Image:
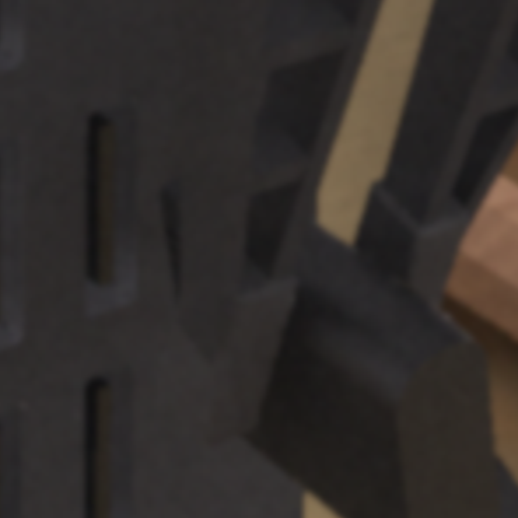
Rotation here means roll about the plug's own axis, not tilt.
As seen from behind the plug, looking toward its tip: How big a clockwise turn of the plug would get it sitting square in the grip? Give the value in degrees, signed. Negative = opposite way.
12
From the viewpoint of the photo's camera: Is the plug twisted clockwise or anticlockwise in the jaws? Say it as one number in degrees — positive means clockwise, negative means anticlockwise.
-12
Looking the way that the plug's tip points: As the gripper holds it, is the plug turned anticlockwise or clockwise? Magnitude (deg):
Anticlockwise, 12°
